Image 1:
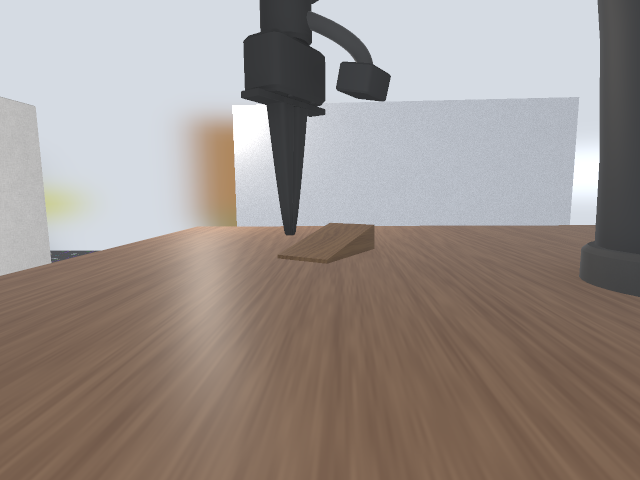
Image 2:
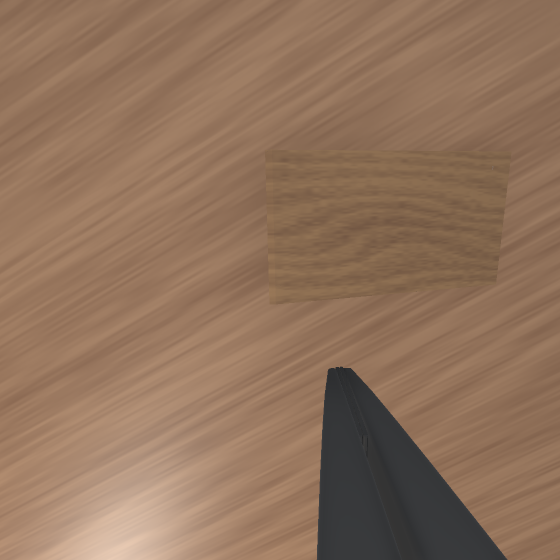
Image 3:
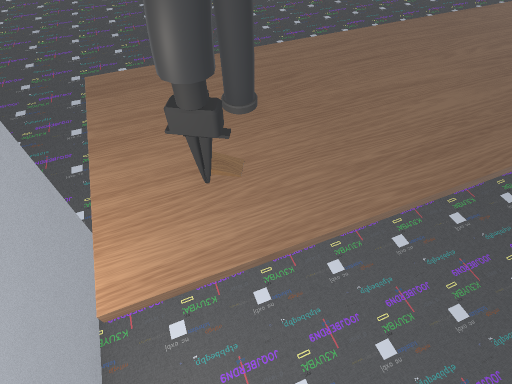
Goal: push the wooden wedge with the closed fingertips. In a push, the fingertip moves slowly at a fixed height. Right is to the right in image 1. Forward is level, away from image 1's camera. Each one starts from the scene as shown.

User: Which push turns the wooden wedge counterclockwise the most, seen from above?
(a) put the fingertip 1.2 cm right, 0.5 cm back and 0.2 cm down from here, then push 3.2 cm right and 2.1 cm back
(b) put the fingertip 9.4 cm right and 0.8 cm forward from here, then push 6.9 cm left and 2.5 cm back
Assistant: (b)
